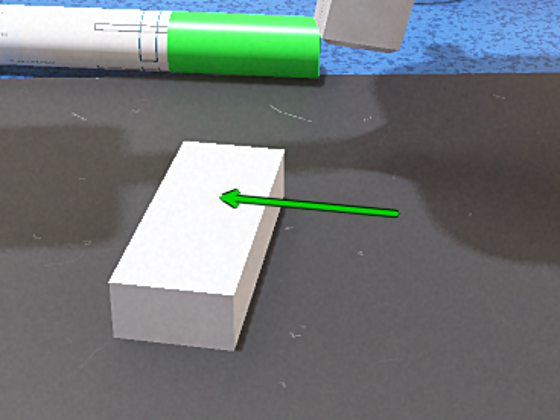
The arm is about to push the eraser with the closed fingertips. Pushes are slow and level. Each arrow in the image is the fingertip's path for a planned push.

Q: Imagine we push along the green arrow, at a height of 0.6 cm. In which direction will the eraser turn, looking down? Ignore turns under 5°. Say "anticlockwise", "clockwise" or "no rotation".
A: anticlockwise
